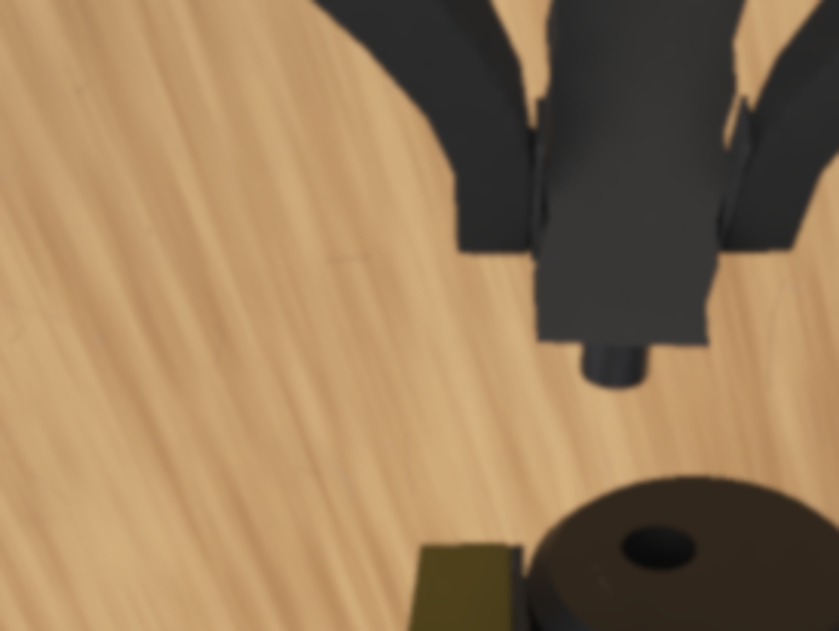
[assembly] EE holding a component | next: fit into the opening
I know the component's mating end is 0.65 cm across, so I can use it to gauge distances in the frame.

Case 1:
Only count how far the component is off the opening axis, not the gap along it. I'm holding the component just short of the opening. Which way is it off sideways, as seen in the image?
Left.

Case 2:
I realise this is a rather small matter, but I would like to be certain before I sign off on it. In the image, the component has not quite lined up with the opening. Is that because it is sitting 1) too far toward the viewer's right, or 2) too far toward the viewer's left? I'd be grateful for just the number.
2

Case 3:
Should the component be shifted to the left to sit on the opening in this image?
No

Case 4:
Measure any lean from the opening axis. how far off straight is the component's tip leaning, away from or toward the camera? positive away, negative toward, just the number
-1.6°

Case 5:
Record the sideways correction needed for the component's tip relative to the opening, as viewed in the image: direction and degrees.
Right, 1.9°
